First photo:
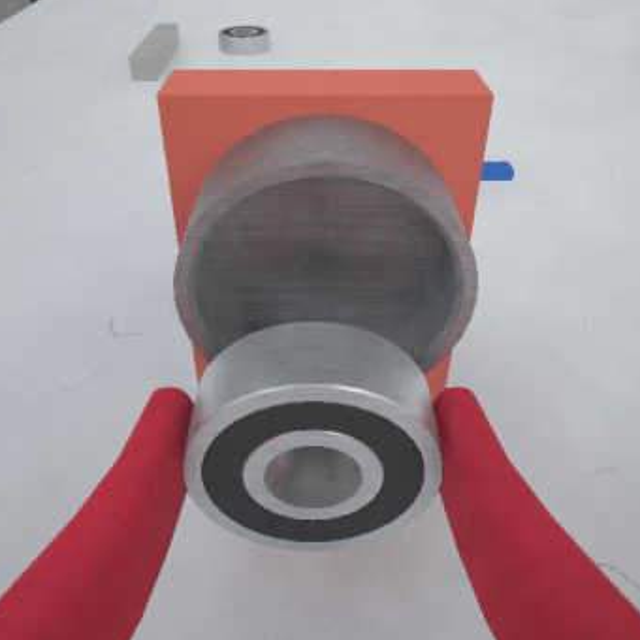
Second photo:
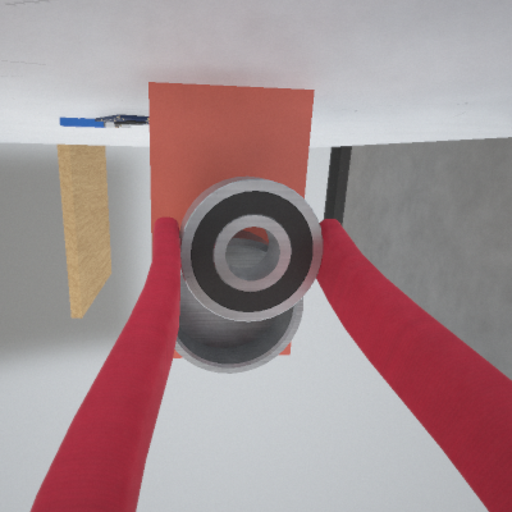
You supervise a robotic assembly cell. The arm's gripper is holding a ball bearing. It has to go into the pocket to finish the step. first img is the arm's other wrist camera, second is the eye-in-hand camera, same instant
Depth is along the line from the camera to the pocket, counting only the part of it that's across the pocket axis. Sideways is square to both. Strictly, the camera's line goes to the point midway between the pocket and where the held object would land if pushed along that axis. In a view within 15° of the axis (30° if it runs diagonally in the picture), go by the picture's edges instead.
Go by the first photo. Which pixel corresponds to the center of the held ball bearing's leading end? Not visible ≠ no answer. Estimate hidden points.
[313, 411]
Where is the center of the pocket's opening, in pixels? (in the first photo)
[325, 299]
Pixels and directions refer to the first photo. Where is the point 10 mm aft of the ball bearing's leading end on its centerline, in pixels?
[313, 466]
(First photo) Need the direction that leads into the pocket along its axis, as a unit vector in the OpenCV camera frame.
[0.00, -0.53, 0.85]
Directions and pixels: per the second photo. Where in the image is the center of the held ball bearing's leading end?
[244, 244]
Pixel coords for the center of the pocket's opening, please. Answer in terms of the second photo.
[233, 309]
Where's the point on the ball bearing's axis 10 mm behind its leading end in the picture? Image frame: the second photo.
[251, 252]
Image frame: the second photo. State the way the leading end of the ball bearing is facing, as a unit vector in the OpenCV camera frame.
[-0.11, -0.30, 0.95]
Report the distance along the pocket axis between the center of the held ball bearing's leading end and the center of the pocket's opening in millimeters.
2 mm
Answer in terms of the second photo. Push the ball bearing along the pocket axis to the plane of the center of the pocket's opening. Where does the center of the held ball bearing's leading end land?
[242, 242]
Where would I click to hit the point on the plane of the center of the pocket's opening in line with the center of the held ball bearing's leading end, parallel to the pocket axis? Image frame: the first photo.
[313, 399]
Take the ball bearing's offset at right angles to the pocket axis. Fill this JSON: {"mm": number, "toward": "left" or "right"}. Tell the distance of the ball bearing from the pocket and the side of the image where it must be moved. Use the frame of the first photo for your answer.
{"mm": 2, "toward": "right"}
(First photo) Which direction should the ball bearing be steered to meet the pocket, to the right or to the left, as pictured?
It should be steered to the right.
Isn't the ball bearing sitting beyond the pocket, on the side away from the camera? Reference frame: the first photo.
Yes
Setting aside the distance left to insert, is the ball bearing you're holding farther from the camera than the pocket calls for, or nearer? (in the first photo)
Farther
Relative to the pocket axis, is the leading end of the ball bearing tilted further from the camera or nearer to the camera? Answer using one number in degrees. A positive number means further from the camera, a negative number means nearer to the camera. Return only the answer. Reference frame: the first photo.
0
